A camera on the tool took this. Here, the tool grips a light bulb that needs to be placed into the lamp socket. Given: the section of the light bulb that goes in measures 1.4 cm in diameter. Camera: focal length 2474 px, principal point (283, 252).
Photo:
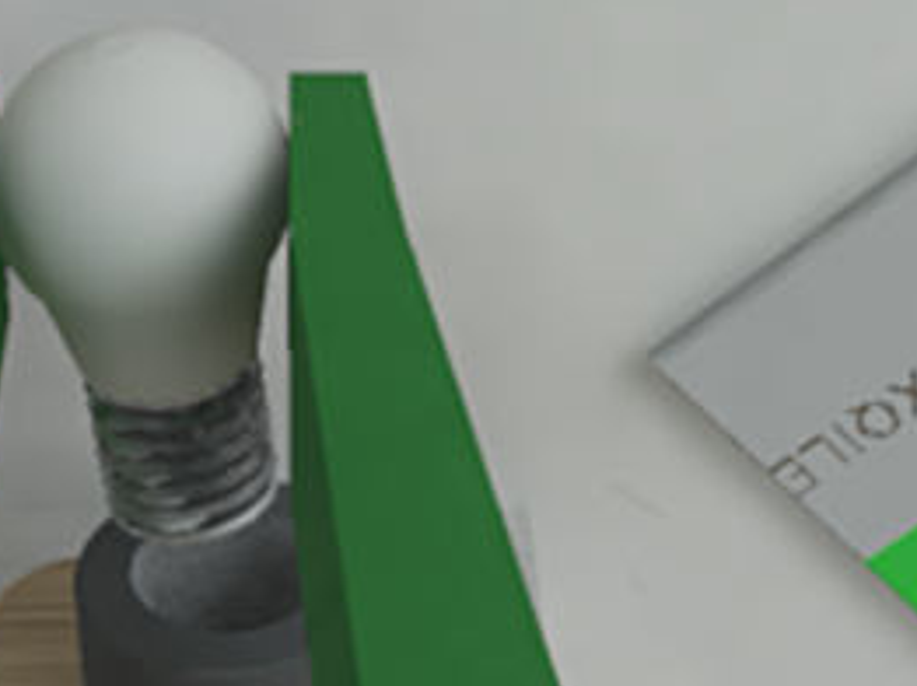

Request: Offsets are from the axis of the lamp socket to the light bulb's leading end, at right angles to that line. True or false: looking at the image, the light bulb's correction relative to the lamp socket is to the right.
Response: True
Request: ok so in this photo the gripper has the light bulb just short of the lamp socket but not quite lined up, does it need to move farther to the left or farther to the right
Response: farther to the right
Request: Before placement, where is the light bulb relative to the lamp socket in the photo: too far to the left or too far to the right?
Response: It's too far to the left.
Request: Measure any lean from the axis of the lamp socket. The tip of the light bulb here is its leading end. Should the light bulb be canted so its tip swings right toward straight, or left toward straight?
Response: Left
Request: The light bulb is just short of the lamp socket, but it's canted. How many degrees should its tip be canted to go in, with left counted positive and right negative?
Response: +5.4°
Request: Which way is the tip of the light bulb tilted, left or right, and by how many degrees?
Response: Right, 5.4 degrees
